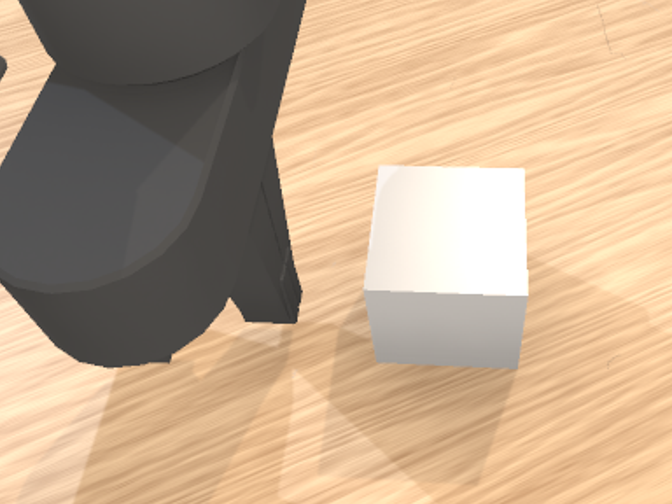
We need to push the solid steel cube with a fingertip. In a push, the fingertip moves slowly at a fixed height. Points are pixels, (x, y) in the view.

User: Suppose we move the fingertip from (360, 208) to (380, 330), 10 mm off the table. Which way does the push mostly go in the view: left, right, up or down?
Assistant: down

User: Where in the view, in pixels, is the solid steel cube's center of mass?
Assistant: (448, 267)

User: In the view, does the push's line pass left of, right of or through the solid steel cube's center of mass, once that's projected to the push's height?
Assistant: Left of it

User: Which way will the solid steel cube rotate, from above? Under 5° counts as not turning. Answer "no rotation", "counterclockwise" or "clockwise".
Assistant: counterclockwise
